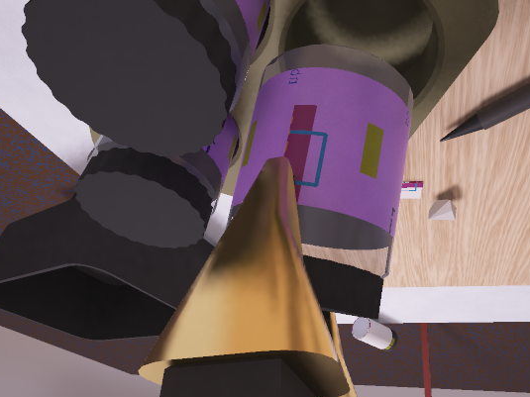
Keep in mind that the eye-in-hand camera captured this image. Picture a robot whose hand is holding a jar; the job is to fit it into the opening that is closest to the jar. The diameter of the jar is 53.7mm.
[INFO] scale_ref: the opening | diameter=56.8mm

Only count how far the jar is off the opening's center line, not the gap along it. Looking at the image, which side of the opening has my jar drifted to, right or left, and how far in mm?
Left, 7 mm

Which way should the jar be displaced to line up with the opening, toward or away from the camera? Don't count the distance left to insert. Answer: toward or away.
toward

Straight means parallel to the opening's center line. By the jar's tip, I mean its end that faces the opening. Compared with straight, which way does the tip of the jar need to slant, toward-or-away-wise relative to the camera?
Away from the camera

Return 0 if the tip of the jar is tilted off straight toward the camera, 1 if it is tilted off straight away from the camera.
0

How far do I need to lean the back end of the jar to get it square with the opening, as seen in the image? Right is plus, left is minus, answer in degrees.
5°
